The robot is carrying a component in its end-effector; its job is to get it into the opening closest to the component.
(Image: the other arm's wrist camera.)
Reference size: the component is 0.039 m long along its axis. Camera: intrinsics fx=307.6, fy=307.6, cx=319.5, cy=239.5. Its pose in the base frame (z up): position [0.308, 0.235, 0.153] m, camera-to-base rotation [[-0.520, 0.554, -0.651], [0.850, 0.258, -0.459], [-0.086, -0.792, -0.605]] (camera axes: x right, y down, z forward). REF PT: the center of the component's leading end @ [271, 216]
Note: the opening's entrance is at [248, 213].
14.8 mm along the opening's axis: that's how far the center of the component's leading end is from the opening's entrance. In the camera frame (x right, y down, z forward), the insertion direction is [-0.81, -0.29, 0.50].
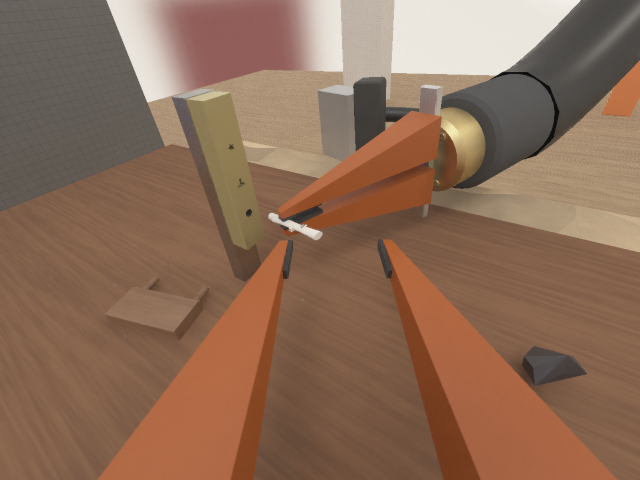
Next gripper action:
Swing the component's tail end 2 degrees toward the top of the picture and 9 degrees away from the viewer, pivoting on its tip. Move the component 2.5 mm toward the bottom of the picture and 2.6 mm toward the viewer. Then slide it straight in.
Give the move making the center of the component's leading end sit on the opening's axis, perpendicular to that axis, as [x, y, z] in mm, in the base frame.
[3.6, -0.2, -0.1]
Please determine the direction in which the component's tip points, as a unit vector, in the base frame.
[-0.20, -0.98, -0.07]
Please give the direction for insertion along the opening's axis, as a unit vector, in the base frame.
[-0.06, -1.00, 0.00]
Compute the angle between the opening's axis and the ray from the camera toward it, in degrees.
46
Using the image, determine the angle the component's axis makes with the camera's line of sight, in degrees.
41
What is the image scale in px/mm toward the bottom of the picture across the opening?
1.7
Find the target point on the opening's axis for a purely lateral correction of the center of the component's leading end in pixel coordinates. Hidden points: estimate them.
[266, 219]
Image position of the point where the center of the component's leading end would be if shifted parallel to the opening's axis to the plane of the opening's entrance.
[253, 210]
